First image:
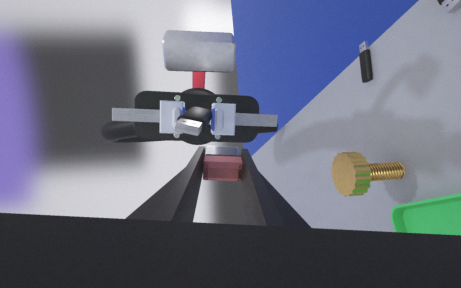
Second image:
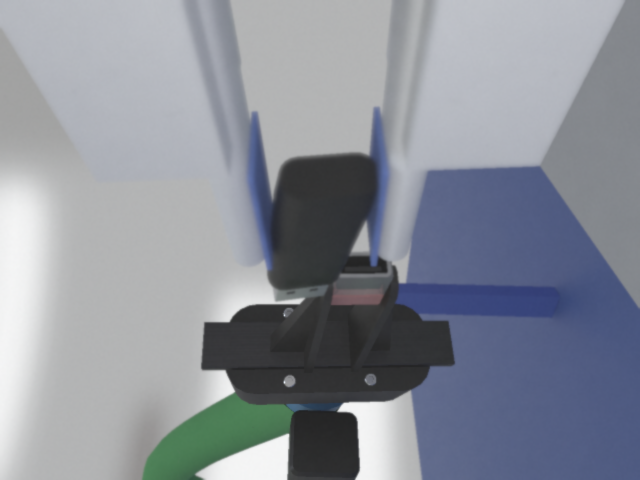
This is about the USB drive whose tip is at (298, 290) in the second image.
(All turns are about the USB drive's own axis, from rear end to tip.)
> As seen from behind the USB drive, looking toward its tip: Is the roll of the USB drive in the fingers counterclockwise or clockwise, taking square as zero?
counterclockwise

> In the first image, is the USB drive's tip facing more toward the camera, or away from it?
toward
